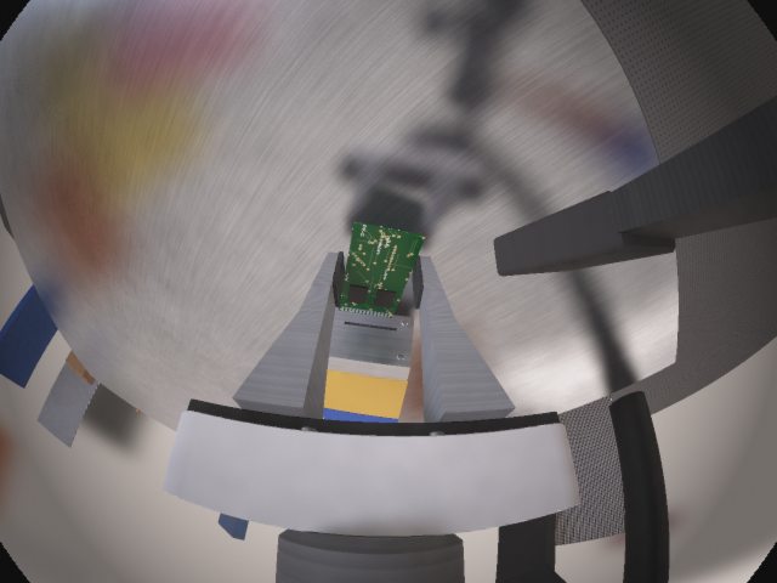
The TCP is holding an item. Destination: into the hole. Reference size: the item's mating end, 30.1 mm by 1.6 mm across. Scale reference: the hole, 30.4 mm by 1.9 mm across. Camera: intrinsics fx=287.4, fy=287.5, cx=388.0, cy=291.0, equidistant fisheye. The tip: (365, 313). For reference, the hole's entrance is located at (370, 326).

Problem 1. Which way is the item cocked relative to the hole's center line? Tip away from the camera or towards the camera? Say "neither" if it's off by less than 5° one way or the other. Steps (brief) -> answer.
Tip at (365, 313)
50 mm back along its center line: (385, 244)
If it were straight, that would be at (365, 238)
The difference has a component of 4.1 px towards the camera
At about 1.35 px/mm, that's 4.1 / 1.35 = 3.0 mm
Its rear end leans asin(3.0 / 50) = 3° that way, so its tip points away from the camera
Answer: neither

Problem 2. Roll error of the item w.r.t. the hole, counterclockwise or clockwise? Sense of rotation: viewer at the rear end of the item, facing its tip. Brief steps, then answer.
Across its tip, its midline runs from (338, 309) to (392, 317)
Matched to the hole, that would run from (339, 306) to (391, 319)
So it's rolled about 7° counterclockwise
Answer: Counterclockwise

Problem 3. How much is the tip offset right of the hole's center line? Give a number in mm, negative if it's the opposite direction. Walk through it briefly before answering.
Tip at (365, 313), hole at (370, 326)
Gap along the axis ≈ 8.8 mm
Pushed straight in, it lands at (365, 323)
Its miss has a component of 4.5 px left
Scale that way ≈ 1.74 px/mm
Offset = 4.5 / 1.74 = 2.6 mm
Answer: -2.6

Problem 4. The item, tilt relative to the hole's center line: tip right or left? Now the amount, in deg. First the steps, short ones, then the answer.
Tip at (365, 313)
50 mm back along its center line: (385, 244)
If it were straight, that would be at (365, 238)
The difference has a component of 20.2 px right
At about 2.32 px/mm, that's 20.2 / 2.32 = 8.7 mm
Its rear end leans asin(8.7 / 50) = 10° that way, so its tip points left
Answer: Left, 10°
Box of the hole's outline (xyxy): [344, 321, 396, 330]
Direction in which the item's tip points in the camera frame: [-0.23, 0.65, 0.73]
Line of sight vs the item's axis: 38°
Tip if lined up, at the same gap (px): (370, 316)
